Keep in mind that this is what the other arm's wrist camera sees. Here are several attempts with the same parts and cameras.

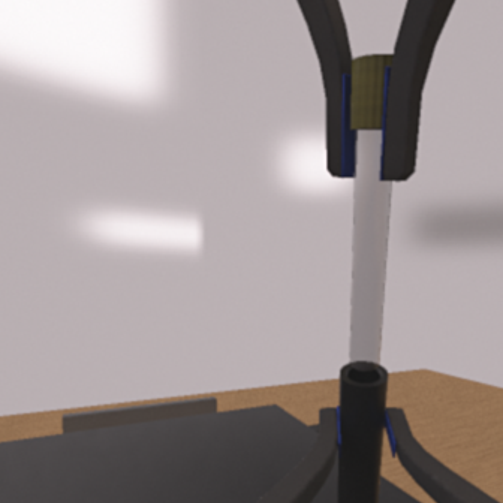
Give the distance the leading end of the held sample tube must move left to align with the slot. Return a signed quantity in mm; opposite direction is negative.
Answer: 0

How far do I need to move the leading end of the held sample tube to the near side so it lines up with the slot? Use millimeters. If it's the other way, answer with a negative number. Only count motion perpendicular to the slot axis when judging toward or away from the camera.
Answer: 0
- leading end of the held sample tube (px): (364, 364)
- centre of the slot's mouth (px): (363, 373)
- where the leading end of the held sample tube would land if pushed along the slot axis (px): (363, 373)

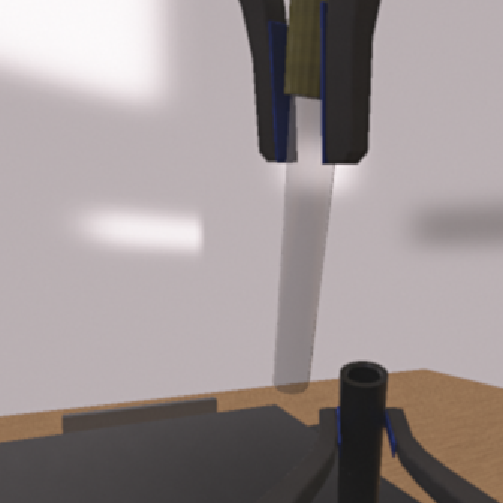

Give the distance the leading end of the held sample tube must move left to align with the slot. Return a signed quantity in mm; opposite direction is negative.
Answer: -22

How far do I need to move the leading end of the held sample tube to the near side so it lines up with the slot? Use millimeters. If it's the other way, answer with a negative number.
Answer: -19
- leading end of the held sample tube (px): (291, 384)
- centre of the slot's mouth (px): (363, 373)
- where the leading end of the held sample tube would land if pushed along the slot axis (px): (292, 408)

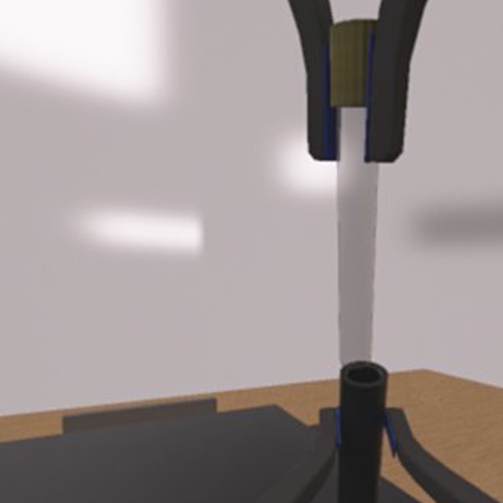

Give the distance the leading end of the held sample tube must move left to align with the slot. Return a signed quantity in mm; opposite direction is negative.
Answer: -3

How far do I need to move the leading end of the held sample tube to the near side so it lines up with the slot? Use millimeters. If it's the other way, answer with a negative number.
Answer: -6
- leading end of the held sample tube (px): (355, 361)
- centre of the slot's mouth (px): (363, 373)
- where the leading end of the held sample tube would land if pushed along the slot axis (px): (354, 382)

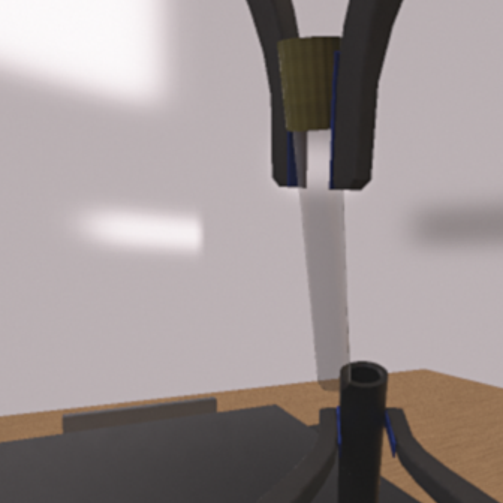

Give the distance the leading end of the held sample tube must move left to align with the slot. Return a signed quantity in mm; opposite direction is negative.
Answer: -9

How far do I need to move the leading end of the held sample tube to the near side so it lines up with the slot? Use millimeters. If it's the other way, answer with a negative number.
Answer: -11
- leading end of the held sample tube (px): (334, 381)
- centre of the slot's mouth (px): (363, 373)
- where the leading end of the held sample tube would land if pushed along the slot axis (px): (334, 391)

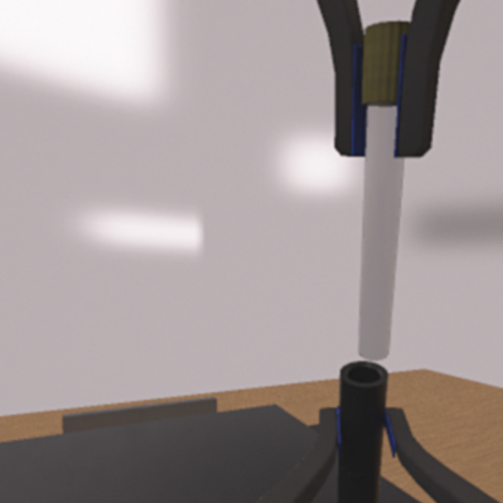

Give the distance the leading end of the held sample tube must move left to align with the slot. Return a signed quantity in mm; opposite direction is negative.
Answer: 3

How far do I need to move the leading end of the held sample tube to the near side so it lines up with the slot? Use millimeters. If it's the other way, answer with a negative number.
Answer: -2
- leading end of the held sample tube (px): (373, 353)
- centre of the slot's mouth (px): (363, 373)
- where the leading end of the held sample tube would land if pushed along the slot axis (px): (371, 377)

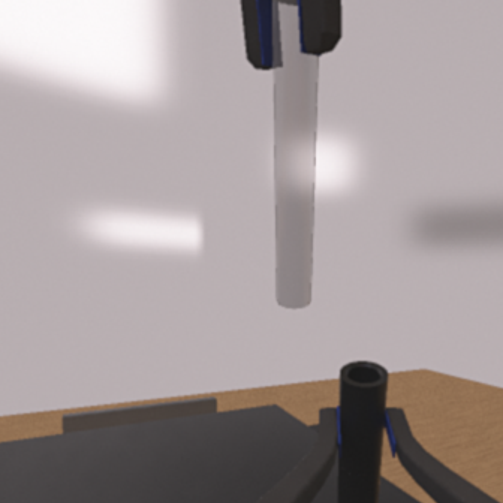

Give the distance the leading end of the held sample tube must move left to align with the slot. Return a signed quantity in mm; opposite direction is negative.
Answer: -21

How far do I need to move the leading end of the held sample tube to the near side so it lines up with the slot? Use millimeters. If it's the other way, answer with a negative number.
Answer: -6
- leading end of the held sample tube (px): (293, 302)
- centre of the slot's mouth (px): (363, 373)
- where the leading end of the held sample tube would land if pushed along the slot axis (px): (297, 383)

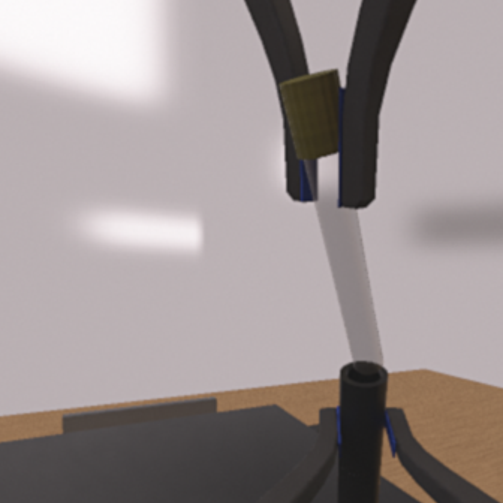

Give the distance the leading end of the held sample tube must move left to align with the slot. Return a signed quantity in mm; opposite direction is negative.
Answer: 2

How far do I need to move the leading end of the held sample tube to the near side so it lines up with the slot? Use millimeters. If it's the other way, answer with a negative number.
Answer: 2
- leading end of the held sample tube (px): (369, 365)
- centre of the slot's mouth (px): (363, 373)
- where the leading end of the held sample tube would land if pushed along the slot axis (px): (368, 369)

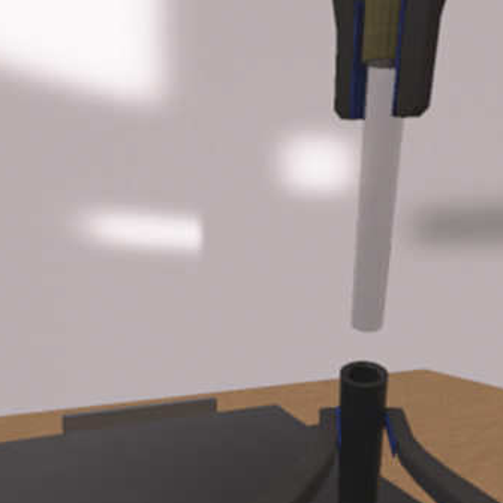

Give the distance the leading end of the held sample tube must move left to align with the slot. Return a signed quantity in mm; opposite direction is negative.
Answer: 0

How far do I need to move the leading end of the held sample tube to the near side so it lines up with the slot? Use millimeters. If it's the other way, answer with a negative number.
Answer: 0
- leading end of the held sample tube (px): (366, 326)
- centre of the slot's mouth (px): (363, 373)
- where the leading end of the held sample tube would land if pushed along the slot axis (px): (364, 373)
